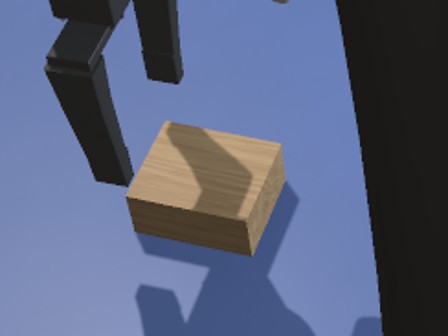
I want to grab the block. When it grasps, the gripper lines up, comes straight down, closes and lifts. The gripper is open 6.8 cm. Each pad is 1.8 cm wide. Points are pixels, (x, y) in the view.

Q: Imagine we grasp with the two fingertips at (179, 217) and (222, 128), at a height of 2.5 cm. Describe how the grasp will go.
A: It's held firmly, and lifts cleanly.
